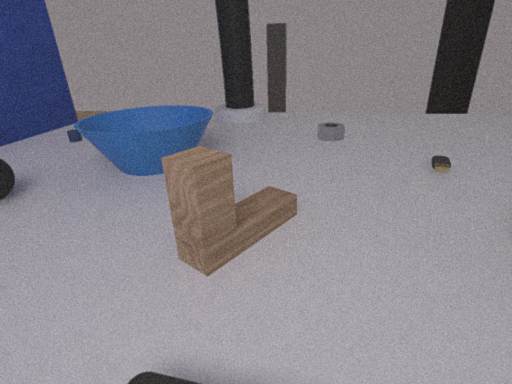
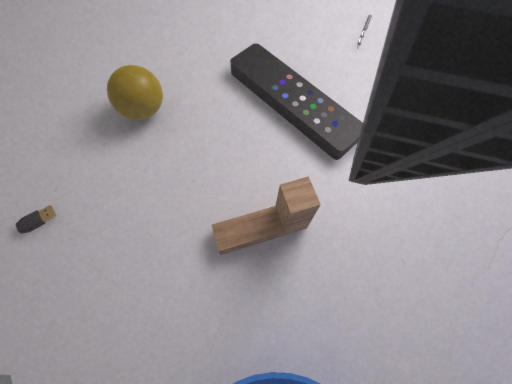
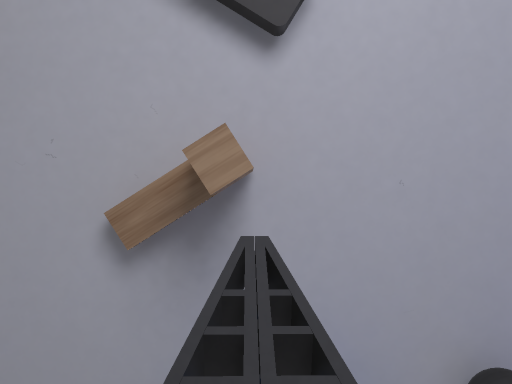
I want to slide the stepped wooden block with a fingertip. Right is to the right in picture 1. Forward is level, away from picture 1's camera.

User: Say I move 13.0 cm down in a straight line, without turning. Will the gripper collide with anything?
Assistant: No.
